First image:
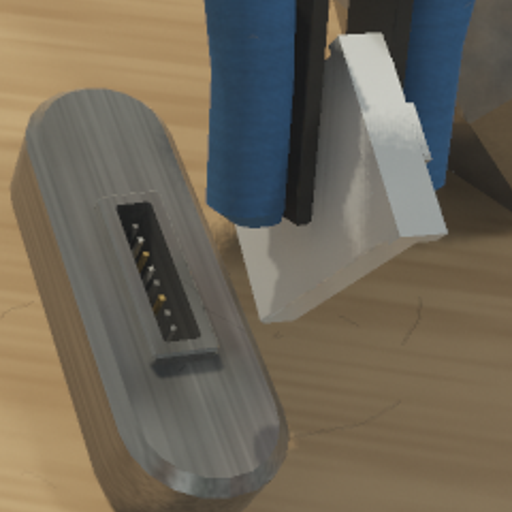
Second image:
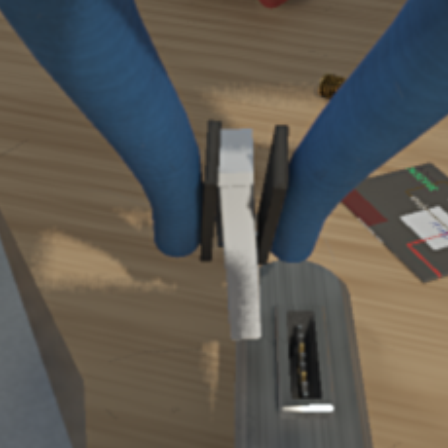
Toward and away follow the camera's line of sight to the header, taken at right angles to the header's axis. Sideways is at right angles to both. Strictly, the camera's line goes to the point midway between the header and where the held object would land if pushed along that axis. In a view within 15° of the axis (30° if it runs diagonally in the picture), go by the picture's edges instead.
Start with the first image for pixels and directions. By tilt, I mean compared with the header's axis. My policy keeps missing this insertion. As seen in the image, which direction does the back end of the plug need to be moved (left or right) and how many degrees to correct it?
Left, 11.5 degrees
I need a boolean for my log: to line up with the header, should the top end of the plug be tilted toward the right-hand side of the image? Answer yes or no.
no
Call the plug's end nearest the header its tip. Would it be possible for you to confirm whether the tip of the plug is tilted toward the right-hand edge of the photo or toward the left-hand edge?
It is tilted toward the left-hand edge.
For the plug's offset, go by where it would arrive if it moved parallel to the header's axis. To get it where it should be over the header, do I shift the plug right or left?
left
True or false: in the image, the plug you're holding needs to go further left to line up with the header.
True
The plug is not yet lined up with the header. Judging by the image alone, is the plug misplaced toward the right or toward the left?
Toward the right
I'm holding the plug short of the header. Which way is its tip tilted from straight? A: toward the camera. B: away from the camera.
B
